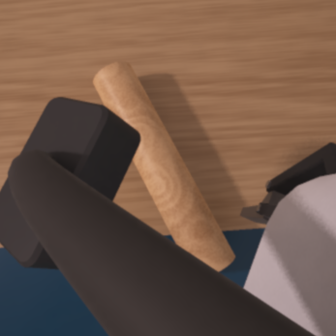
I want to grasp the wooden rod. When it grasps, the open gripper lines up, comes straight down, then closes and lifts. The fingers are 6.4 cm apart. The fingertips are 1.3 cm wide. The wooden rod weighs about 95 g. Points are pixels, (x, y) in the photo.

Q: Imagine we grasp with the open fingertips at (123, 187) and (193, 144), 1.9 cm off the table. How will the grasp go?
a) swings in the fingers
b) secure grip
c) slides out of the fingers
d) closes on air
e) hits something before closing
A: b
